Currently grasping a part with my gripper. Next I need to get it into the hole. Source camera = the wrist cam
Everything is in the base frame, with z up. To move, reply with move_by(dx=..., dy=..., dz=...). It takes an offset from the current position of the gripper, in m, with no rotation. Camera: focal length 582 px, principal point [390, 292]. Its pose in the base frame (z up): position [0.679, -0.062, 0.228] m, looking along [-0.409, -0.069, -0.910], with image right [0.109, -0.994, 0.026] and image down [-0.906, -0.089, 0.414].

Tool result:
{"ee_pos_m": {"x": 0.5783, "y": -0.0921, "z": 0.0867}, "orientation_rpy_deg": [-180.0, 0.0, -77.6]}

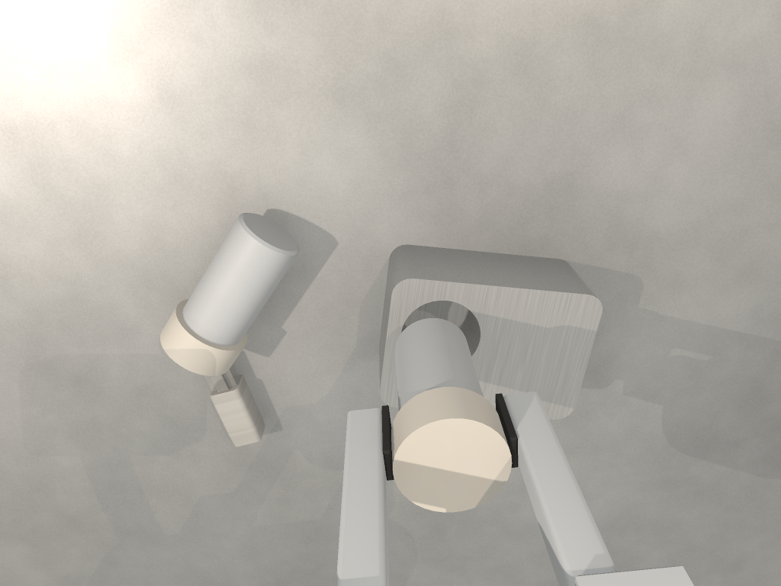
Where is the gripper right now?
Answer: {"x": 0.5783, "y": -0.0921, "z": 0.0867}
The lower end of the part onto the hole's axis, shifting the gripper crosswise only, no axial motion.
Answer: move_by(dx=-0.0005, dy=-0.0047, dz=0.0000)
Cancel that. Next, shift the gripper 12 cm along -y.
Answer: move_by(dx=0.0000, dy=-0.1200, dz=0.0000)
